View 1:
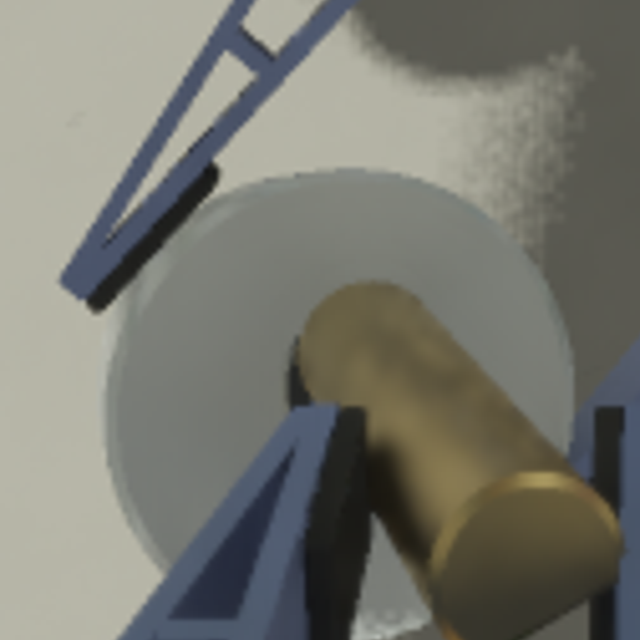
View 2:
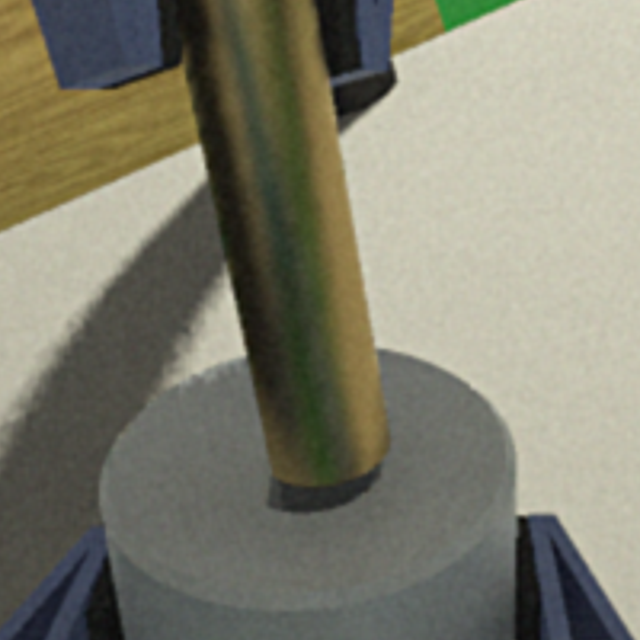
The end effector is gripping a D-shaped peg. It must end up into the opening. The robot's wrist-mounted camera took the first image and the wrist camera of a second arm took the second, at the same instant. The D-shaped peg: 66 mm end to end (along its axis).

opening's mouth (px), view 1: [362, 384]
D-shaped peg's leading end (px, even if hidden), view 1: [367, 348]
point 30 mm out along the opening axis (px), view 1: [414, 414]
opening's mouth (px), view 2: [310, 464]
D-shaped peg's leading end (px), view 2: [329, 455]
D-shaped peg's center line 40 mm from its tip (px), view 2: [256, 82]
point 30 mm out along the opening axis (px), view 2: [289, 214]
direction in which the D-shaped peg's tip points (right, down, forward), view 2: [0.13, 0.91, 0.40]
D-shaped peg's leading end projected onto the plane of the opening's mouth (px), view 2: [331, 480]
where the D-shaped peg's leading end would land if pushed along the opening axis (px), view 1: [362, 346]

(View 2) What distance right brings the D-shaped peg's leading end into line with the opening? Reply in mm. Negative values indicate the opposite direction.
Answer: -2

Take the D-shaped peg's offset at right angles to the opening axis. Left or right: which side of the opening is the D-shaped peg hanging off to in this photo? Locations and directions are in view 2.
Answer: right

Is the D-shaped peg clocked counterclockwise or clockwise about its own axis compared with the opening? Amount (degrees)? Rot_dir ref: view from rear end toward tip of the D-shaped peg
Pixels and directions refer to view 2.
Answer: clockwise, 22 degrees

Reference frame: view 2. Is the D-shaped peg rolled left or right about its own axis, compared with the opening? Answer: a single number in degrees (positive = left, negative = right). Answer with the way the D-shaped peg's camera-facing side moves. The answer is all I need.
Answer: 22

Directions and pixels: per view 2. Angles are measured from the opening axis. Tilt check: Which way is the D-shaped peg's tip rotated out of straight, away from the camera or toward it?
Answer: The tip is rotated 7° toward the camera.

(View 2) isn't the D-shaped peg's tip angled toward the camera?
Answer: yes

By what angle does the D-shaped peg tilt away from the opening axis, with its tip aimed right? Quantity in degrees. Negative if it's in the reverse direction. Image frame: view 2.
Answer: 6

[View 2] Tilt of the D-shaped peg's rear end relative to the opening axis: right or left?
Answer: left

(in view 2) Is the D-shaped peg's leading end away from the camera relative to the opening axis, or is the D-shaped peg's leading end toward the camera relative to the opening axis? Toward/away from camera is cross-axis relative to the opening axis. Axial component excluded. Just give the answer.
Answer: toward

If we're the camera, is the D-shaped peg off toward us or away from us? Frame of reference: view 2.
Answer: toward us
